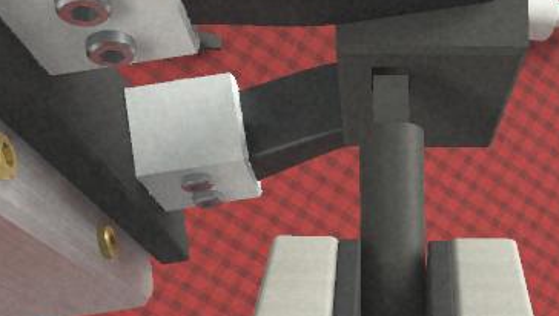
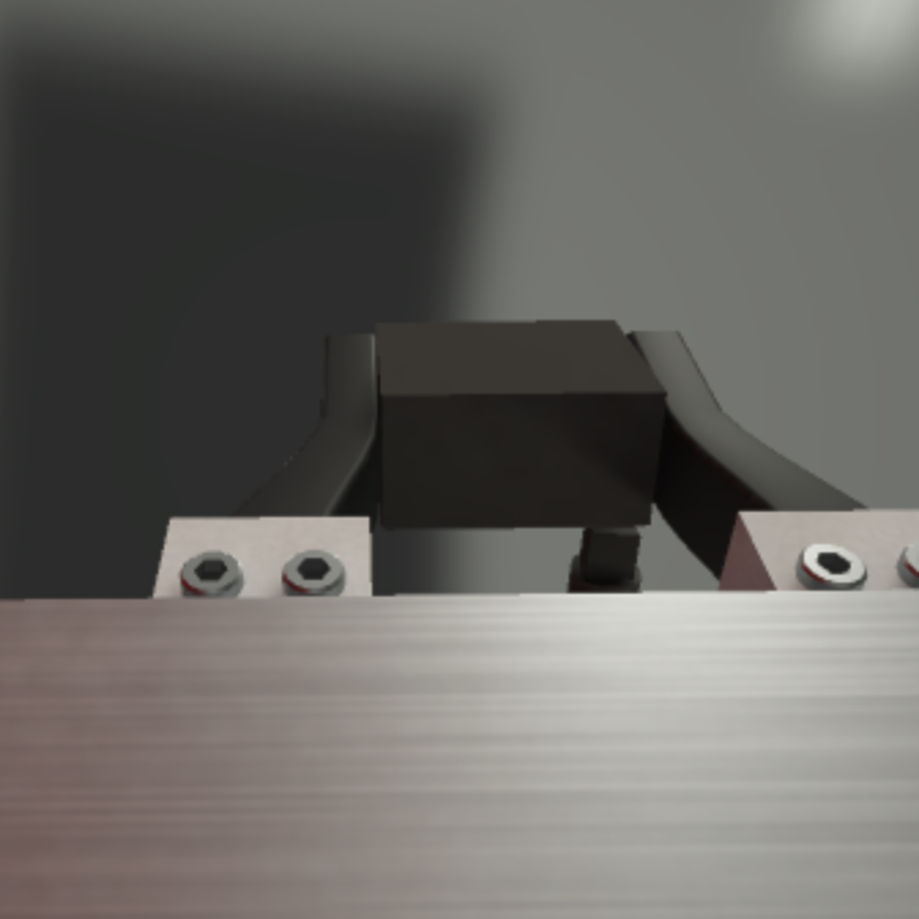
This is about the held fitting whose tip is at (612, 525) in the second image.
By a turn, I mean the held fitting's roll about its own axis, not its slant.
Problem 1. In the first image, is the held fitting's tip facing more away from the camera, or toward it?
Away
